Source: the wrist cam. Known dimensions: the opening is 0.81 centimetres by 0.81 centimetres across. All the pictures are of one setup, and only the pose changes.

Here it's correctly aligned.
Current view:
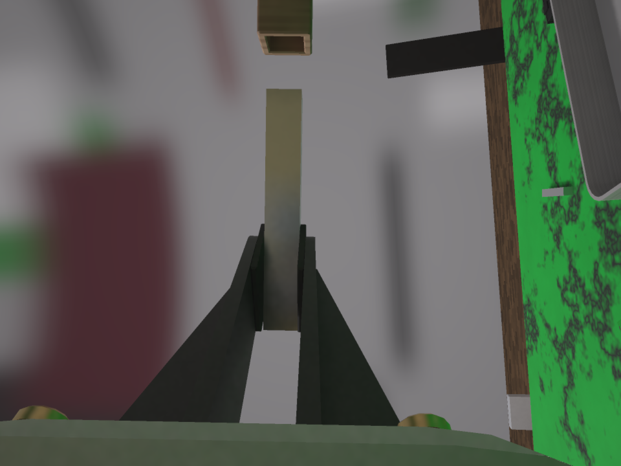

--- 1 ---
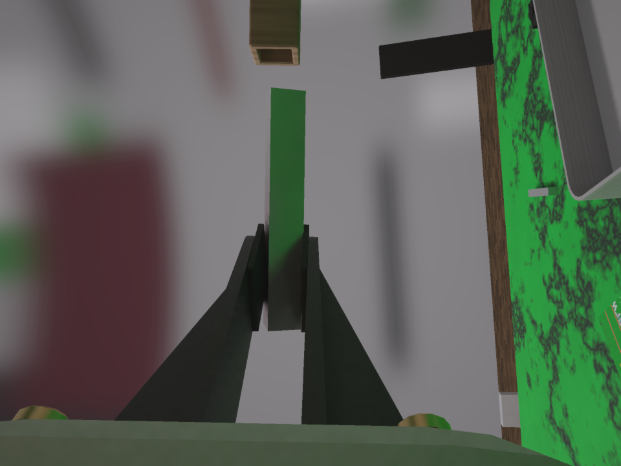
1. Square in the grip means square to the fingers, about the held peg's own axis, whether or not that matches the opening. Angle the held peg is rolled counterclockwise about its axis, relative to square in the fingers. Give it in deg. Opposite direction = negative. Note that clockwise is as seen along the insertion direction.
-14.6
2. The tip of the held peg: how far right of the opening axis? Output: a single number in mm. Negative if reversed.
+2.4
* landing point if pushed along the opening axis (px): [286, 42]
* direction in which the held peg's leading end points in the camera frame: [0.02, -1.00, -0.02]
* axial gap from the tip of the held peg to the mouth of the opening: 11.7 mm

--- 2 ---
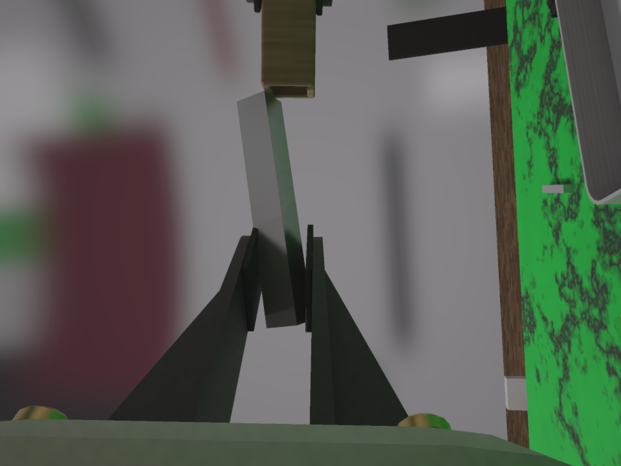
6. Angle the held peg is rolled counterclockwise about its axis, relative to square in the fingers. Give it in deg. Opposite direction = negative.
+25.8
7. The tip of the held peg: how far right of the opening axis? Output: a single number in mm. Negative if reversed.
-7.0
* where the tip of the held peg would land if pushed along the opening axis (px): [259, 95]
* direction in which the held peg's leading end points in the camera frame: [-0.15, -0.98, 0.12]
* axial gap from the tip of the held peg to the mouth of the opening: 1.4 mm
